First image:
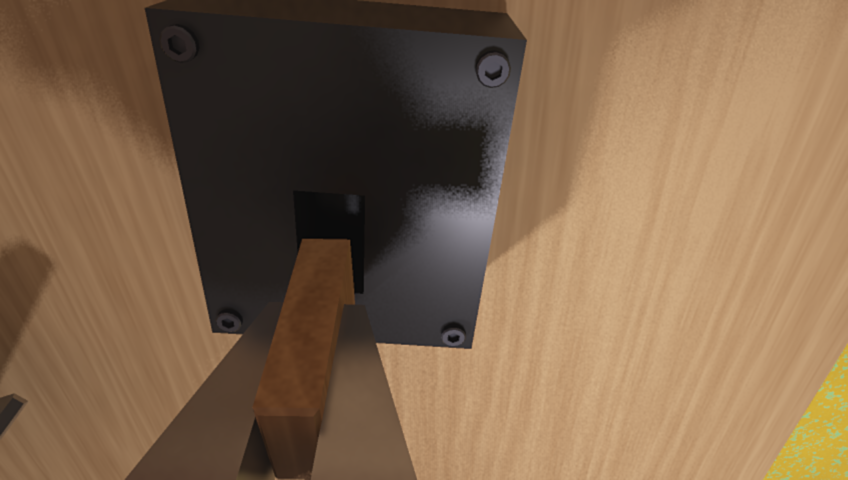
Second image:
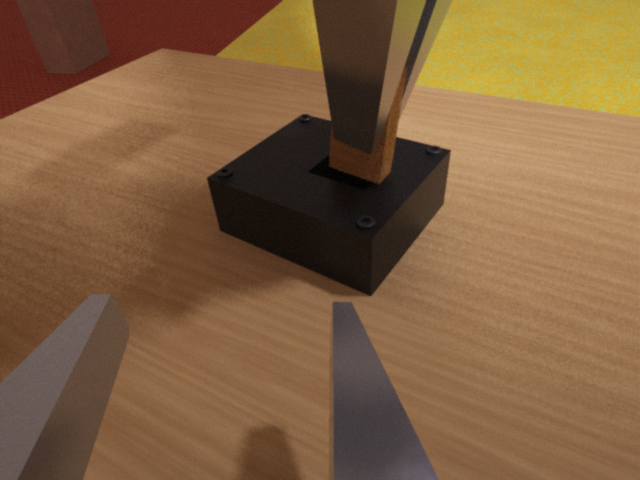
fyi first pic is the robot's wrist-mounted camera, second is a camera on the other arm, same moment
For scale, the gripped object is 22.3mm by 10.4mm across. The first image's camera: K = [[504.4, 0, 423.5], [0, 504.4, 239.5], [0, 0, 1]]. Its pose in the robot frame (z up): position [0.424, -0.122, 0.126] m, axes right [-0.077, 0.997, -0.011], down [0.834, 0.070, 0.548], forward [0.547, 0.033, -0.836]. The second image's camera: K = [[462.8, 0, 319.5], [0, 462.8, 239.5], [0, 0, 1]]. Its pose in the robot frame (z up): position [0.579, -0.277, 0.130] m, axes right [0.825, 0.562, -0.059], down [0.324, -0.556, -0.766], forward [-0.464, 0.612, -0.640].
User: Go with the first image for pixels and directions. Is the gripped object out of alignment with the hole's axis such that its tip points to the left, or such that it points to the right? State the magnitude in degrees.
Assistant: 2° left
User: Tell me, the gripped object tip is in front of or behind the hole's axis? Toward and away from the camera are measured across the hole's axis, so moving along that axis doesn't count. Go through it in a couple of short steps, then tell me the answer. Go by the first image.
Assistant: The first image: tip at (331, 273), hole at (330, 245)
The second image: tip at (359, 170), hole at (345, 171)
Let g be the gap along the axis, d the offset away from the first image's camera, and s the offset to the right in the first image
s ≈ 1.9 mm
In the first image it looks 6.4 mm out along the axis: 0.58 g + 0.81 d - 0.01 s = 6.4
In the second image it looks 0.2 mm out along the axis: 0.85 g - 0.38 d + 0.36 s = 0.2
Solving: g = 2.3 mm, d = 6.3 mm
Answer: Behind
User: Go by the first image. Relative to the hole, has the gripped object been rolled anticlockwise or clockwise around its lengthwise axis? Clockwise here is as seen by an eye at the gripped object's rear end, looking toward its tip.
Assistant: Anticlockwise
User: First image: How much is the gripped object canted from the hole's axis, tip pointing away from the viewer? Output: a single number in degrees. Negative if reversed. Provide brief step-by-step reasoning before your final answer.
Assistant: Tip at (331, 273)
30 mm back along its center line: (308, 381)
If it were straight, that would be at (304, 371)
The difference has a component of 9.6 px away from the viewer
At about 3.62 px/mm, that's 9.6 / 3.62 = 2.7 mm
Its rear end leans asin(2.7 / 30) = 5° that way, so its tip points toward the viewer
Answer: -5
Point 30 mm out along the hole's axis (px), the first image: (303, 337)
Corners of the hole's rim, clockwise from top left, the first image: (292, 190), (365, 195), (363, 293), (300, 289)
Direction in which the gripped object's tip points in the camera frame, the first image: [0.00, -0.63, 0.78]
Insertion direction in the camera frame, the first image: [0.01, -0.55, 0.84]
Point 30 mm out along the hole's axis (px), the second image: (343, 102)
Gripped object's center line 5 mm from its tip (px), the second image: (360, 160)
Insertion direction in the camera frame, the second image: [0.06, 0.77, 0.64]
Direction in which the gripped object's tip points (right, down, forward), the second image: [-0.03, 0.74, 0.67]
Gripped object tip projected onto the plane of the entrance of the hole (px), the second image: (359, 175)
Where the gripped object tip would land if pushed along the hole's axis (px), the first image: (332, 268)
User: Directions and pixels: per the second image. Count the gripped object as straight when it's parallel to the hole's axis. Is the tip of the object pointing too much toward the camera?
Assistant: No
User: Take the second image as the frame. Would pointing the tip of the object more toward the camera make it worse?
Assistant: No
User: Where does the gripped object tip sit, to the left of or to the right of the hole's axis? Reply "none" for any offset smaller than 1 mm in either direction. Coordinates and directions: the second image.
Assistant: Right
